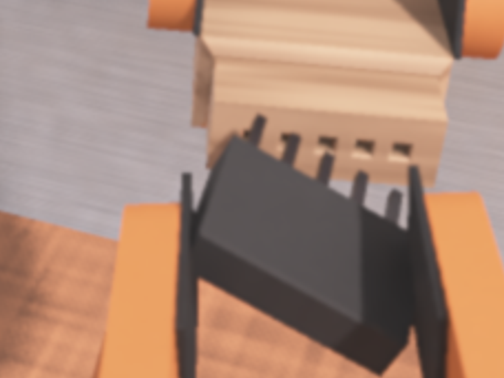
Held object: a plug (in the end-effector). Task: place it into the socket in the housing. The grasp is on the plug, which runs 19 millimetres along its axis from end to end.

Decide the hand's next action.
Tilt the plug's rear end 12° to the right, pivoting on its leading end. Turn it 21° anticlockwise, as seen from its rear end. Shift the plug 1 mm away from the viewer. Then slide it straight in.

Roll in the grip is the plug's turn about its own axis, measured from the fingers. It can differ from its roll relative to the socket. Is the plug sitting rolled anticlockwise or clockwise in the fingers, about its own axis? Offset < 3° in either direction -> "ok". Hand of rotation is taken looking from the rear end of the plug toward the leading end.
clockwise
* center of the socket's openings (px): x=326, y=145
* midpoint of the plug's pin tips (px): x=328, y=157
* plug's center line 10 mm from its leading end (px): x=310, y=229
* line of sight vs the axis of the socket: 36°
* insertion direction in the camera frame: [-0.02, -0.43, 0.90]
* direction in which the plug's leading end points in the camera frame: [0.19, -0.43, 0.88]
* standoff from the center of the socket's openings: 3 mm
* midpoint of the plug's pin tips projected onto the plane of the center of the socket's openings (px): x=325, y=134
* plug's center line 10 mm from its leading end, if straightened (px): x=335, y=229
